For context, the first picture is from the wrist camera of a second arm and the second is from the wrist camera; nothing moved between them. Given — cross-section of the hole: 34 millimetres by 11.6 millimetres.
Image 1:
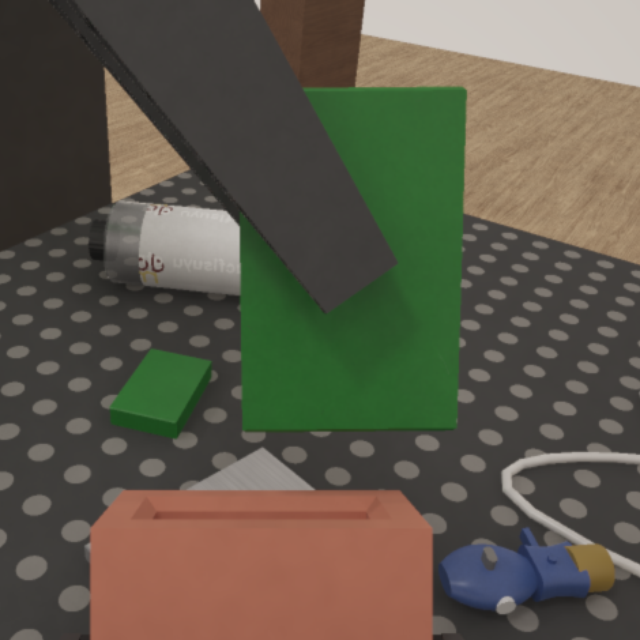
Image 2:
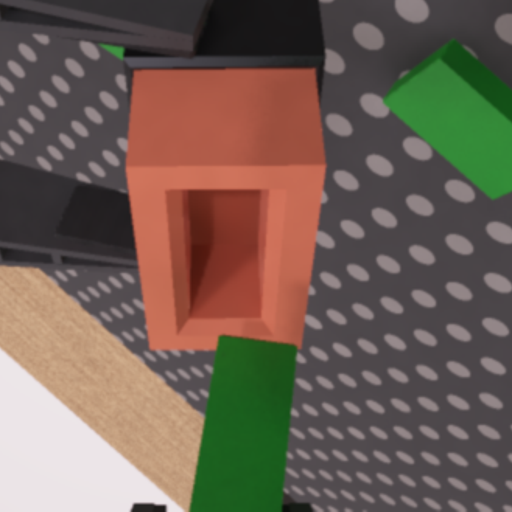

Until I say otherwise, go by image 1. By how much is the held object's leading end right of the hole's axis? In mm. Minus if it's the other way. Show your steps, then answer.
Tip at (345, 423), hole at (261, 507)
Gap along the axis ≈ 12.5 mm
Pushed straight in, it lands at (345, 501)
Its miss has a component of 84.4 px right
Scale that way ≈ 6.35 px/mm
Offset = 84.4 / 6.35 = 13.3 mm
Answer: 13.3

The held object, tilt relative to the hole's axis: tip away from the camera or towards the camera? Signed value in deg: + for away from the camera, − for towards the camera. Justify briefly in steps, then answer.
If it were straight, the held object would be seen about 83° from end-on
It's seen about 74° from end-on
Its back end leans 83 - 74 = 9° towards the camera, so its tip points away from the camera
Answer: 9

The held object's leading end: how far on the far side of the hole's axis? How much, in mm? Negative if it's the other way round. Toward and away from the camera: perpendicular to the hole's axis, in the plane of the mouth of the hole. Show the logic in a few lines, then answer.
Image 1: tip at (345, 423), hole at (261, 507)
Image 2: tip at (255, 393), hole at (225, 270)
Let g be the gap along the axis, d the offset away from image 1's camera, and s the offset to the right in image 1
s ≈ 13.3 mm
In image 1 it looks 13.1 mm out along the axis: 0.97 g + 0.23 d - 0.01 s = 13.1
In image 2 it looks 4.1 mm across the axis (right is positive): 1.0 d - 0.06 s = 4.1
Solving: g = 12.5 mm, d = 4.9 mm
Answer: 4.9

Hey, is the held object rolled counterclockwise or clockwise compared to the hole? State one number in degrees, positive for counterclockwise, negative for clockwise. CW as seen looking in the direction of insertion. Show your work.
Across its tip, its midline runs from (246, 424) to (444, 422)
Matched to the hole, that would run from (246, 424) to (444, 422)
So it's rolled about 0°
Answer: 0
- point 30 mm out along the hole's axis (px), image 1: (261, 313)
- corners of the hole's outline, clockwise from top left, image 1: (156, 498), (365, 498), (376, 516), (146, 516)
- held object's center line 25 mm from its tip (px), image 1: (346, 267)
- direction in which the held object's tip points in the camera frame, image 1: [0.01, 0.99, 0.15]
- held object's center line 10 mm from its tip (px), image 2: (246, 459)
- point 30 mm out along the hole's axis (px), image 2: (228, 478)
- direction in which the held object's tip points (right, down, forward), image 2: [0.16, -0.73, 0.66]
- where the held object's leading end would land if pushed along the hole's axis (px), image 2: (252, 318)
